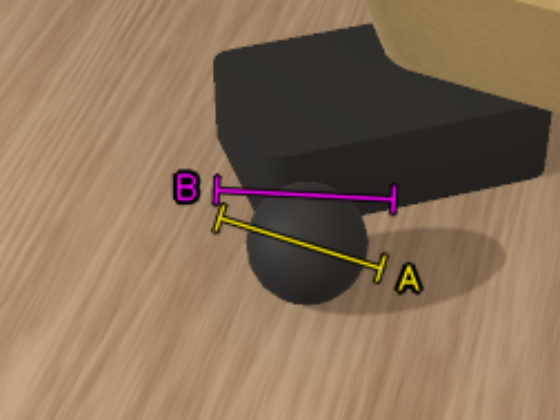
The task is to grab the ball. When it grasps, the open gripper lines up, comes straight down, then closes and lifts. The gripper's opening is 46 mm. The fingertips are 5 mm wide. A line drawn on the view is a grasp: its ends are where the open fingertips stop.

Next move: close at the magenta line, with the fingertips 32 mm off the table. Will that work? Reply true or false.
false
